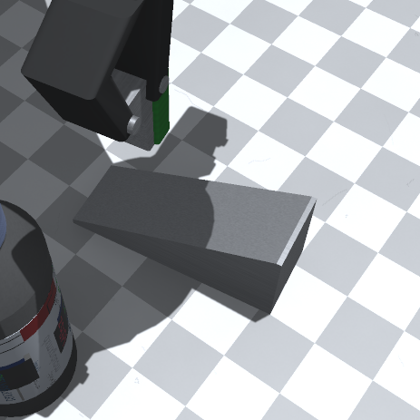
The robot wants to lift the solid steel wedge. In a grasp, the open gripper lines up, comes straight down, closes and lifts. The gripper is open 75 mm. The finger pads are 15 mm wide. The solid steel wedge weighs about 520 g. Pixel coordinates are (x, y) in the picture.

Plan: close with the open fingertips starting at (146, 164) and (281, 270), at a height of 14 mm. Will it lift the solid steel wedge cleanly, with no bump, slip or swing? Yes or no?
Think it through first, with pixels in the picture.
Way in: a finger hits the solid steel wedge at (290, 236).
Answer: No
